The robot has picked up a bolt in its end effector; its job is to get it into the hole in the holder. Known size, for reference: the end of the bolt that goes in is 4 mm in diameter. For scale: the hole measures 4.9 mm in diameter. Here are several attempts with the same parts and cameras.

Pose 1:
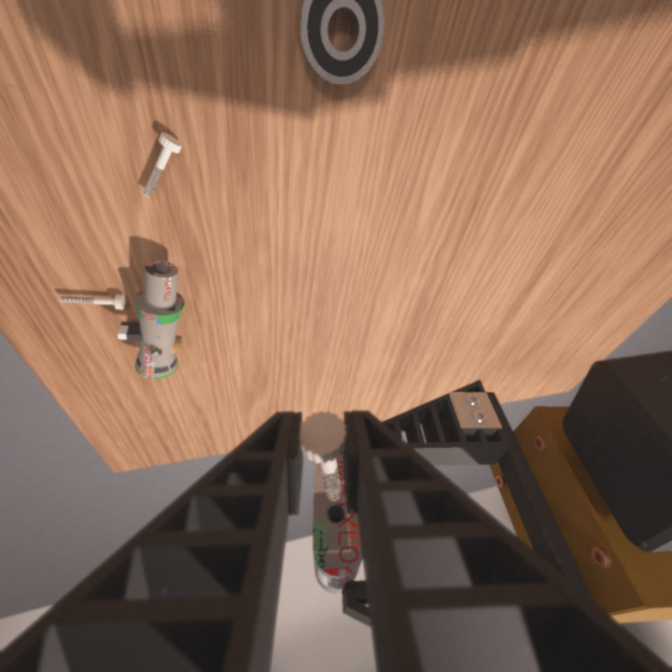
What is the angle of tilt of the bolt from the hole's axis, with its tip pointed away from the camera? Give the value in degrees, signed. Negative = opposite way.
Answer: 1
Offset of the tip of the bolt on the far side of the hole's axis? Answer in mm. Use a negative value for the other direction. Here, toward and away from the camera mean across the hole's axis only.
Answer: 1
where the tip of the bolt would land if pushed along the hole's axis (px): (332, 510)
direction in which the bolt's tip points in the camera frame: [0.06, 0.72, 0.70]

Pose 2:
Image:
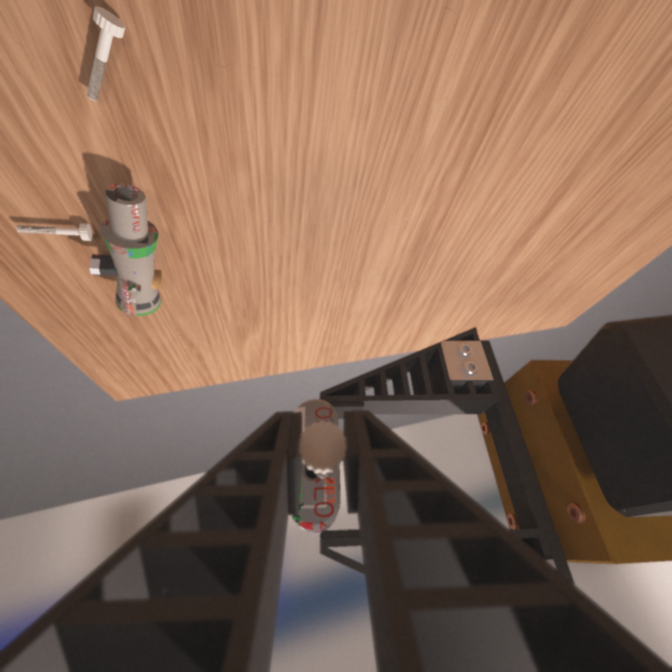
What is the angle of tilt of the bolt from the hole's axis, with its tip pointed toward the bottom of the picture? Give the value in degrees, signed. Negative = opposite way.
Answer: -2
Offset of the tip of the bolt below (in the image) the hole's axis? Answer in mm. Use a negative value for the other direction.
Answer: 1
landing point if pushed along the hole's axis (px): (322, 472)
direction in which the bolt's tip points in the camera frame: [-0.04, 0.52, 0.85]

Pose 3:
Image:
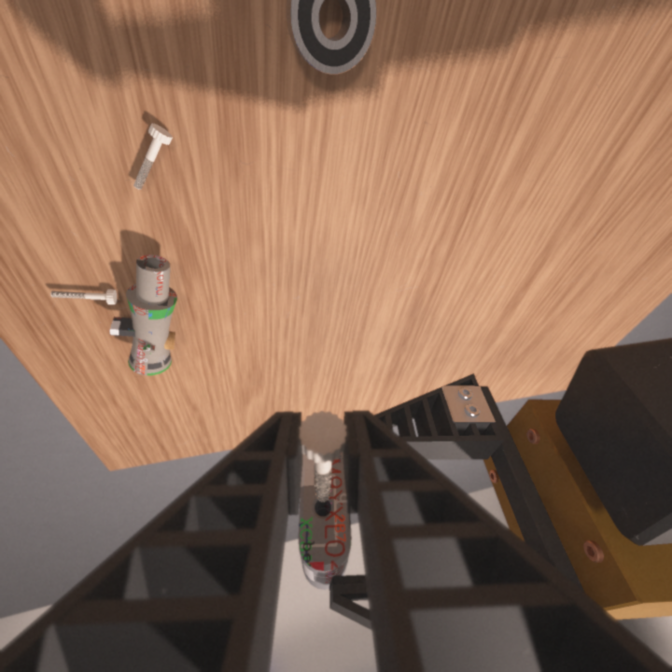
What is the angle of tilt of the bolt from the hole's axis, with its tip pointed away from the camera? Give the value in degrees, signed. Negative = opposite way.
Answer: 0
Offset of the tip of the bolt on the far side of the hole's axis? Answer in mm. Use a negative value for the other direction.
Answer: 0
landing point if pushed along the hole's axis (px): (323, 506)
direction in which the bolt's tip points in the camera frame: [-0.03, 0.72, 0.69]

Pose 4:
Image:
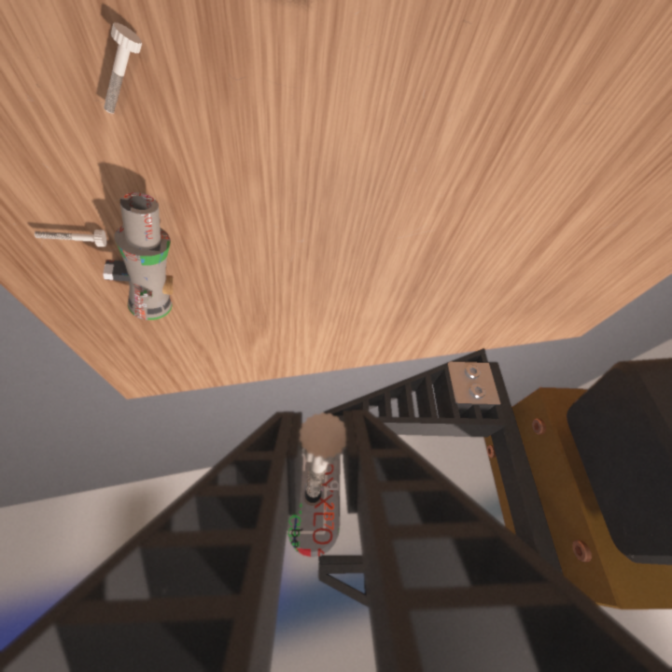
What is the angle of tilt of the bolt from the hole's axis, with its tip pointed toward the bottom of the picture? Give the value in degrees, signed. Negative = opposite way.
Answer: 10
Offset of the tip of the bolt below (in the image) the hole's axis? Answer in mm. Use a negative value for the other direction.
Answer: 0
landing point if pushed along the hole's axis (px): (314, 492)
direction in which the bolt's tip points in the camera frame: [-0.12, 0.68, 0.72]

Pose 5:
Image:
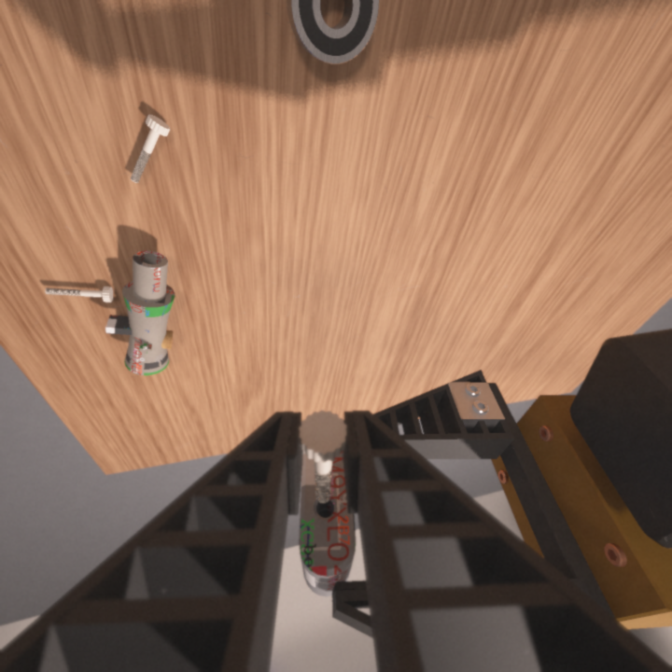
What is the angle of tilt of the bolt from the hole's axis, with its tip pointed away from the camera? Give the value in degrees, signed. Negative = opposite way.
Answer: 0
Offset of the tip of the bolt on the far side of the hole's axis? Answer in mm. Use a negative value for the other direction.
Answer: 2
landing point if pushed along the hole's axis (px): (323, 500)
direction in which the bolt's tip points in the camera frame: [-0.03, 0.73, 0.68]

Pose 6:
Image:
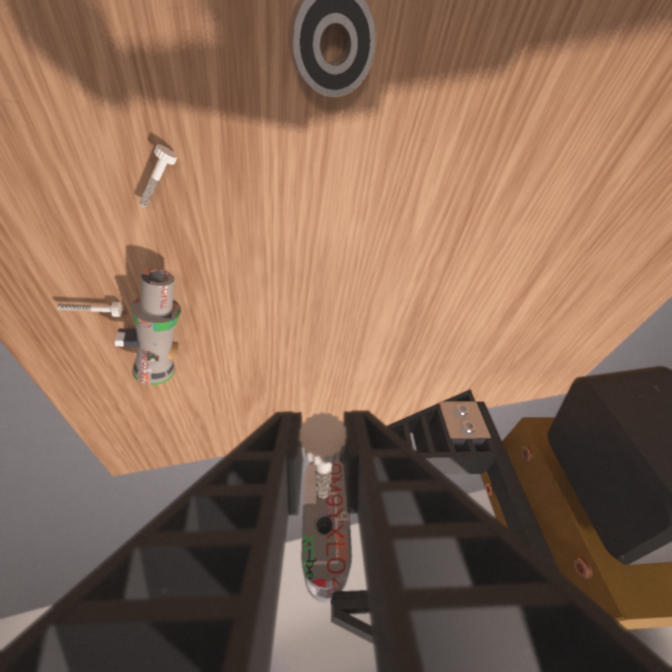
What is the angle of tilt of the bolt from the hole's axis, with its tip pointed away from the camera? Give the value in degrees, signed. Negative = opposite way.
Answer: 3
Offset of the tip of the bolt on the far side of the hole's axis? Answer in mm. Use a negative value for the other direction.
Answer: 3
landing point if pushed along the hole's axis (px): (323, 512)
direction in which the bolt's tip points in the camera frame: [-0.03, 0.69, 0.72]

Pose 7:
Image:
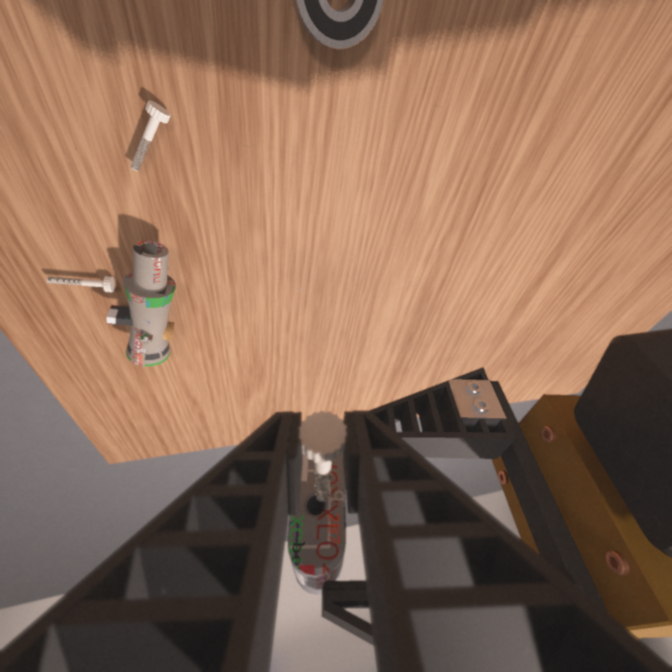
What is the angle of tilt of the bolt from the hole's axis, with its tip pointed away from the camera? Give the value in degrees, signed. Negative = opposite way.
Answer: 0
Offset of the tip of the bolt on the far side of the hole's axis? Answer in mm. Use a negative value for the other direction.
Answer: 2
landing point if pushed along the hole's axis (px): (323, 494)
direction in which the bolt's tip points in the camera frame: [-0.03, 0.72, 0.69]

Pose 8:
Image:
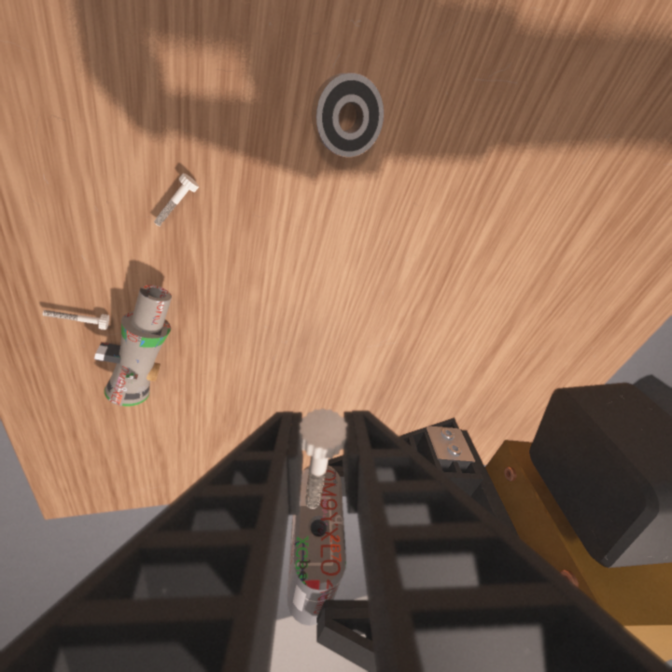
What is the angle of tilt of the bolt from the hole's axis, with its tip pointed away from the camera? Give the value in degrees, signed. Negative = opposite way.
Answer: 6
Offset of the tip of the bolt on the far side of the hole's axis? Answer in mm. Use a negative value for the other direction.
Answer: -2
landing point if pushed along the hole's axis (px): (306, 531)
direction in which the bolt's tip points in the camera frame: [-0.12, 0.77, 0.63]
